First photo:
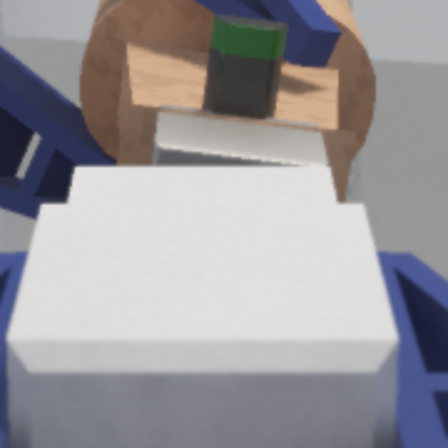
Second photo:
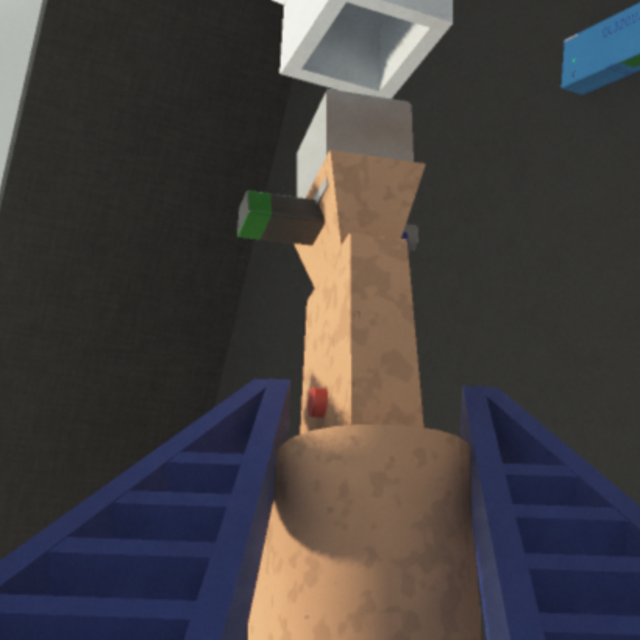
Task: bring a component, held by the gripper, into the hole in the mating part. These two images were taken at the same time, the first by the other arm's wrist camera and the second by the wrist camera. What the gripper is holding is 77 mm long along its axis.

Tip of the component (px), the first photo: x=233, y=216
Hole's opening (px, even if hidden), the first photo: x=202, y=262
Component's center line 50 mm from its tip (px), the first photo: x=227, y=83
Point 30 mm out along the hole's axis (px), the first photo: x=202, y=150
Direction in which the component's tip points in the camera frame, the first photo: [0.00, 0.22, -0.98]
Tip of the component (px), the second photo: x=352, y=124
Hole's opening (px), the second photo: x=363, y=49
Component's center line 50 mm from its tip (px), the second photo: x=357, y=505
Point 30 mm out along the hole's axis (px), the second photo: x=359, y=249
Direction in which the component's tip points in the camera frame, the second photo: [-0.03, -0.90, 0.44]
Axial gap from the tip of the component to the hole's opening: 10 mm
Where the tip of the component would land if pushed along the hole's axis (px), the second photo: x=354, y=59
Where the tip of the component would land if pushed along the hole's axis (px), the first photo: x=235, y=260
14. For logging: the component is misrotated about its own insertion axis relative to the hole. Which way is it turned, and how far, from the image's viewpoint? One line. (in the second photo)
counterclockwise 7.5 degrees
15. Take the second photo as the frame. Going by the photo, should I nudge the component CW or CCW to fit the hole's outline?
Nudge it 7.5° CW.
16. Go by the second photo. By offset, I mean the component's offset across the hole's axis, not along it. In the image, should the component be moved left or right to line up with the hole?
Right
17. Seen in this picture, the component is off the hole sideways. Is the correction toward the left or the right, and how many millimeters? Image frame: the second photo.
Toward the right, 1 mm
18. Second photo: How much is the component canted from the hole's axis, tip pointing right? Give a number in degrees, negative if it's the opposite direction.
-1.9
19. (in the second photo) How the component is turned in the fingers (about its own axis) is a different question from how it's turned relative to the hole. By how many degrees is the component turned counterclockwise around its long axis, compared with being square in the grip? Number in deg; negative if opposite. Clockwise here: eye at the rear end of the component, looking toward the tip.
-16.5
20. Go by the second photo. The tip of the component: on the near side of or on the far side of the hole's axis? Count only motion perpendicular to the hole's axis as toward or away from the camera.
Far side
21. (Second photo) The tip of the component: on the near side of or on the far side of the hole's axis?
Far side
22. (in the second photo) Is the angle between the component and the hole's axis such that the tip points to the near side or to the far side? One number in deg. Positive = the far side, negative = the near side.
-1.0
